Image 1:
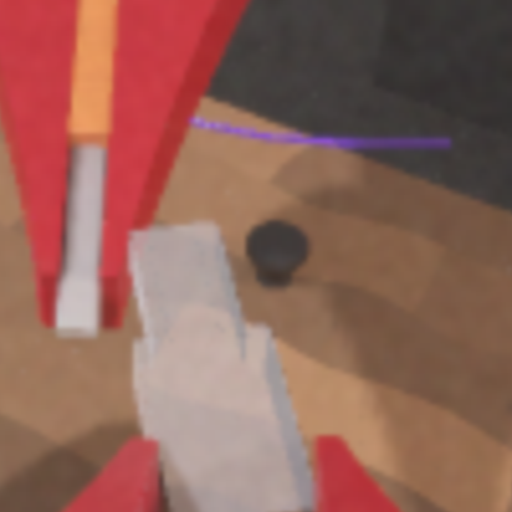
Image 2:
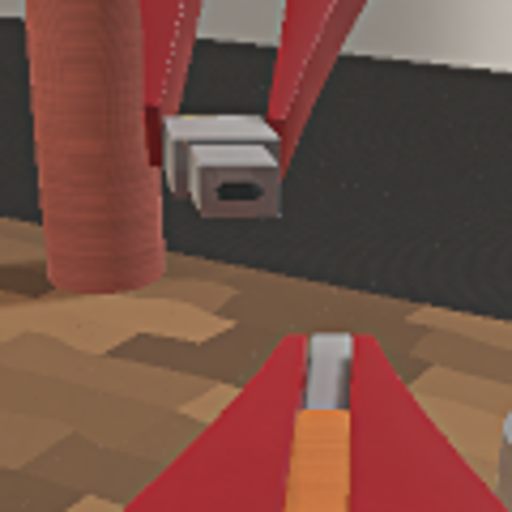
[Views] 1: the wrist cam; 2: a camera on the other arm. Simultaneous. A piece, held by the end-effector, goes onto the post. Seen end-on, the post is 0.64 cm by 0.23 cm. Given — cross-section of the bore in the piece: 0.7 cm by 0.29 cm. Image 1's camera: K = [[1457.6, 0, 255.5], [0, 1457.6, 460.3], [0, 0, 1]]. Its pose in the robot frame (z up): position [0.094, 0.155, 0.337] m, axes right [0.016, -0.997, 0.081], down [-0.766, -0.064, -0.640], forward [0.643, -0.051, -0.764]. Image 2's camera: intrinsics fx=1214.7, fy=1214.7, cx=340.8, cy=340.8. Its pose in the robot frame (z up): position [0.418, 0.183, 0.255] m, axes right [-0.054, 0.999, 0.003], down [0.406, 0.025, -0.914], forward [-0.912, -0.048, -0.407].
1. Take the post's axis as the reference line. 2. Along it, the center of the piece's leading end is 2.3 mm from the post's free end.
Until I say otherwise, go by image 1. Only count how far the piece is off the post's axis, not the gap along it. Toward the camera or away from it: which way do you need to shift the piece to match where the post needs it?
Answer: Away
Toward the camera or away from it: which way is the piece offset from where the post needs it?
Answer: Toward
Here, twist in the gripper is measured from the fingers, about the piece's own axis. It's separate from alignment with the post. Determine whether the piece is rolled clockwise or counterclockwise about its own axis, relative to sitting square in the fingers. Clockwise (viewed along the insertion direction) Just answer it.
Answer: clockwise
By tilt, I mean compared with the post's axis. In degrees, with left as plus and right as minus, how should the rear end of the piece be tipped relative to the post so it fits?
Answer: +11.5°
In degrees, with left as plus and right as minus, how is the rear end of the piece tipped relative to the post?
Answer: -11.5°
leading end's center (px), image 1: (173,244)
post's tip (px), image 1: (76,333)
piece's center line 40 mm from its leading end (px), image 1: (232,486)
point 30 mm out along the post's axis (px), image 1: (64,500)
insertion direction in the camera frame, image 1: [-0.02, -0.82, 0.57]
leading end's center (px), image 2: (239,191)
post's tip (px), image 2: (331,341)
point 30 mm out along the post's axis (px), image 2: (334,286)
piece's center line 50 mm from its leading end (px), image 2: (211,140)
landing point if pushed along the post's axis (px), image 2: (237,194)
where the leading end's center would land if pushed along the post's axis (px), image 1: (173,232)
